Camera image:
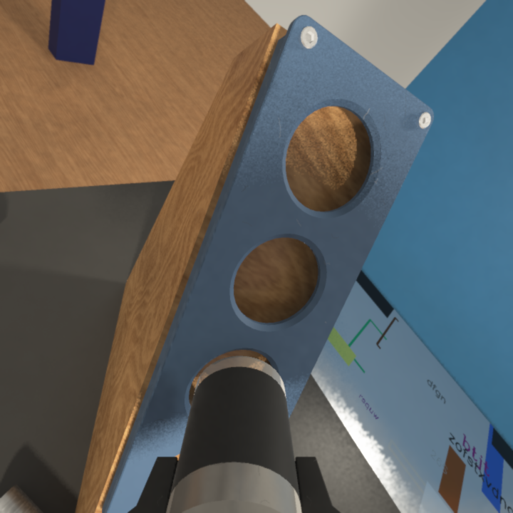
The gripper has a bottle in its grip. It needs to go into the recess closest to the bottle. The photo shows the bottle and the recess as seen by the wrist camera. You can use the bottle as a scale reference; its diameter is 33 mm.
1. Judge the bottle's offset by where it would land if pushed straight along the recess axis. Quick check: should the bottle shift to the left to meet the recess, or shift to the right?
It should shift to the left.
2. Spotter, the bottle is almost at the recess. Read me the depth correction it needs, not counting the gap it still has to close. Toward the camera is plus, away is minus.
-6.3 mm
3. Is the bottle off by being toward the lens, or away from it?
Toward the lens, 6.3 mm.
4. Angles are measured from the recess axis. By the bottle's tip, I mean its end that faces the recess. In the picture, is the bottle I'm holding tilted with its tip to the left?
No
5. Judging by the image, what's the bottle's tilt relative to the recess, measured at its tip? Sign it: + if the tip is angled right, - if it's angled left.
19°
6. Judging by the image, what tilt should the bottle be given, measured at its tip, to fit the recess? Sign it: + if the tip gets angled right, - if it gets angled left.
-19°
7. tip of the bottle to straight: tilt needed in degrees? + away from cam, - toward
-7°
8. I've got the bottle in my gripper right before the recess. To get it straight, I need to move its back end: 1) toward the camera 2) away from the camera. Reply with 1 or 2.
2
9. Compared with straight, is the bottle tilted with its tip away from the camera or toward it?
It's tilted with its tip away from the camera.
